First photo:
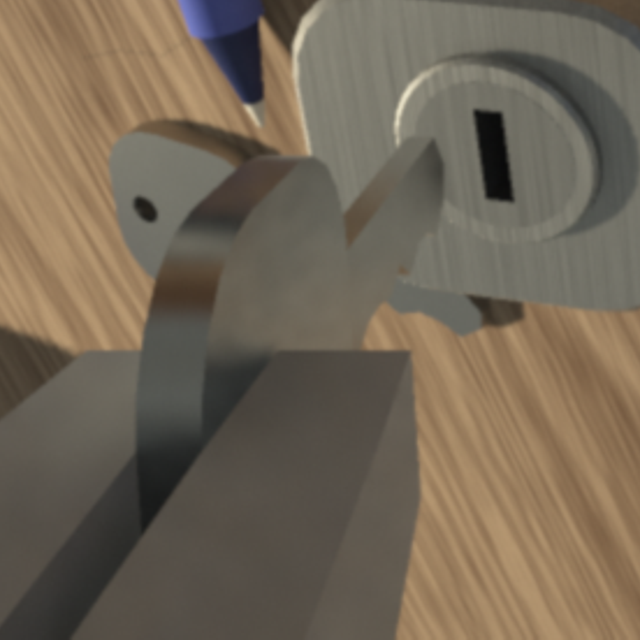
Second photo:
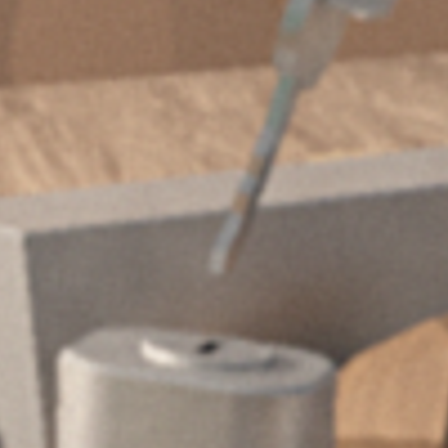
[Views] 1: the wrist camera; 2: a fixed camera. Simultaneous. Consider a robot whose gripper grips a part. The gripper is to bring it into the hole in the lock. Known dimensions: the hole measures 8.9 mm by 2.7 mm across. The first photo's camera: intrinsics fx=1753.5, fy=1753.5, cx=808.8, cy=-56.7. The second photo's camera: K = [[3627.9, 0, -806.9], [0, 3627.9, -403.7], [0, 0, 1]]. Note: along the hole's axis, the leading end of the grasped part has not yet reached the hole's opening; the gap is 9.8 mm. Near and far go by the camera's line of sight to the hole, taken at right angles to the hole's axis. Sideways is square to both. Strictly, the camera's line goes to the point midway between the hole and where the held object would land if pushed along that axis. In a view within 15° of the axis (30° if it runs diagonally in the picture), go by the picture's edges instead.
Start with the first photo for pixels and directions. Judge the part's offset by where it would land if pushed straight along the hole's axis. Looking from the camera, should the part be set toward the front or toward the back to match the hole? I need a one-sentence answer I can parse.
It should be set toward the back.

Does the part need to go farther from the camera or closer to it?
Farther from the camera, by 3.2 mm.

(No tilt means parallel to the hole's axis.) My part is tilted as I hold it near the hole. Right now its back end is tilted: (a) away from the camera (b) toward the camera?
b

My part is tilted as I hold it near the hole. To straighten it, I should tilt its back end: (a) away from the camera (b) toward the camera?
a

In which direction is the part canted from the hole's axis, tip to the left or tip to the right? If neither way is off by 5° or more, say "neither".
neither
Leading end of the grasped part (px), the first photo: [431, 177]
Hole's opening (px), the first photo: [494, 156]
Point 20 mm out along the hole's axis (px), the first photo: [382, 305]
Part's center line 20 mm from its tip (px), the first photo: [365, 269]
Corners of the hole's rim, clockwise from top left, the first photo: [472, 108], [503, 111], [515, 202], [485, 199]
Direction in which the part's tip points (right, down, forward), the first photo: [0.00, -0.17, 0.99]
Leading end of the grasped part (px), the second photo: [216, 273]
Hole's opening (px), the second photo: [209, 347]
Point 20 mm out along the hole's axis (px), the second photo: [215, 207]
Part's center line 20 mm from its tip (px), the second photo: [267, 143]
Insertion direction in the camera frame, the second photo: [-0.04, 1.00, 0.02]
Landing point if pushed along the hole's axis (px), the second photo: [213, 342]
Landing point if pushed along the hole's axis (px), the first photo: [483, 111]

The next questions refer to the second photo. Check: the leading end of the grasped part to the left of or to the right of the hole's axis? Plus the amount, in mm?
0.6 mm right

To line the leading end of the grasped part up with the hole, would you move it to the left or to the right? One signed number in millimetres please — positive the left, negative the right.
0.6
